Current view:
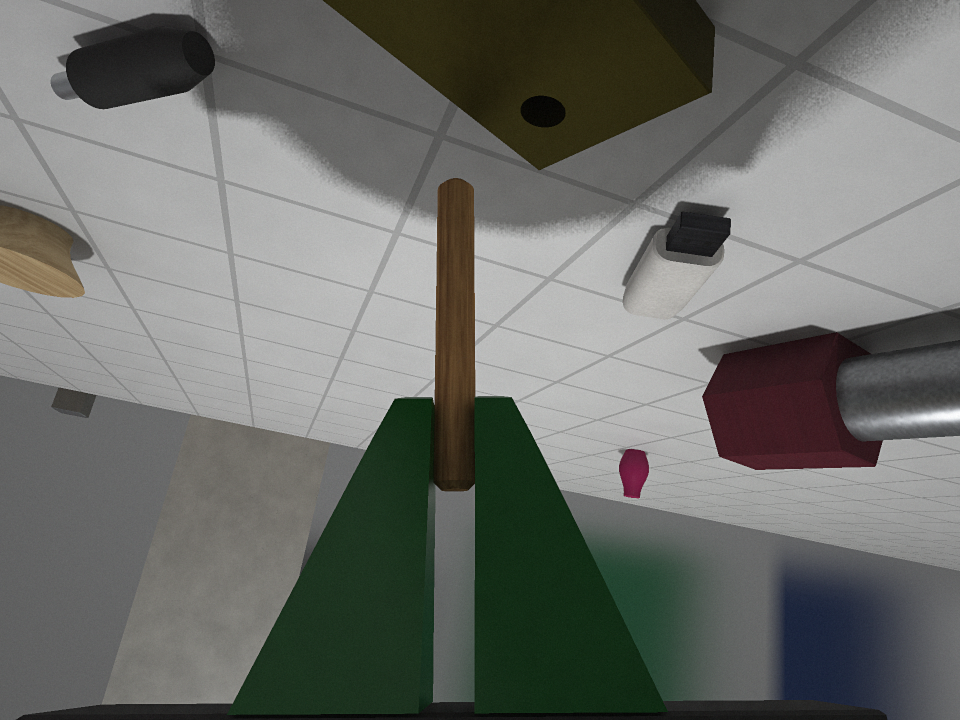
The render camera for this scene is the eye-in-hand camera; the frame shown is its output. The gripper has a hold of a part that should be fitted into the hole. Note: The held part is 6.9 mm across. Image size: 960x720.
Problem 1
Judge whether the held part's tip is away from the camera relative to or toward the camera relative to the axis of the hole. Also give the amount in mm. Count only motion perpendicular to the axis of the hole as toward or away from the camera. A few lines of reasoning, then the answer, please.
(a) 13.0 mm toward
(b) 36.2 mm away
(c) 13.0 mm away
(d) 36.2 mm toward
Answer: Leading end at (455, 184), hole at (542, 112)
Gap along the axis ≈ 9.2 mm
Pushed straight in, it lands at (463, 144)
Its miss has a component of 46.5 px away from the camera
Scale that way ≈ 3.57 px/mm
Offset = 46.5 / 3.57 = 13.0 mm
Final answer: c

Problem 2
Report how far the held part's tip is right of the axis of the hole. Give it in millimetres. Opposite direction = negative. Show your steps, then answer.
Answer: Leading end at (455, 184), hole at (542, 112)
Gap along the axis ≈ 9.2 mm
Pushed straight in, it lands at (463, 144)
Its miss has a component of 72.2 px left
Scale that way ≈ 5.4 px/mm
Offset = 72.2 / 5.4 = 13.4 mm
Final answer: -13.4

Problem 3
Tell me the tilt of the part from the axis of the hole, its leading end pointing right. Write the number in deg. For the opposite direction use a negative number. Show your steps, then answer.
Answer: Leading end at (455, 184)
50 mm back along its center line: (454, 446)
If it were straight, that would be at (405, 442)
The difference has a component of 49.2 px right
At about 6.05 px/mm, that's 49.2 / 6.05 = 8.1 mm
Its tail end leans asin(8.1 / 50) = 9° that way, so its leading end points left
Final answer: -9

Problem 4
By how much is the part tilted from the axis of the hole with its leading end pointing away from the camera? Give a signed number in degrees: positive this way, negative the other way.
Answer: 1

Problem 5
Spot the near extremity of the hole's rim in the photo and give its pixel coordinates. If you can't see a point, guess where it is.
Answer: (547, 96)

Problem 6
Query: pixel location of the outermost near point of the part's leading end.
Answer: (456, 178)

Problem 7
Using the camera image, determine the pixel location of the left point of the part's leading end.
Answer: (444, 184)

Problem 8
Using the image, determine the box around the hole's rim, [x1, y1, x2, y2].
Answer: [520, 95, 565, 127]

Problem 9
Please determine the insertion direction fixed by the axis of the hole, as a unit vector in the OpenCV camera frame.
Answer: [0.15, -0.94, 0.31]

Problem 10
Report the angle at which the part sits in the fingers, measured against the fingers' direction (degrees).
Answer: 7°
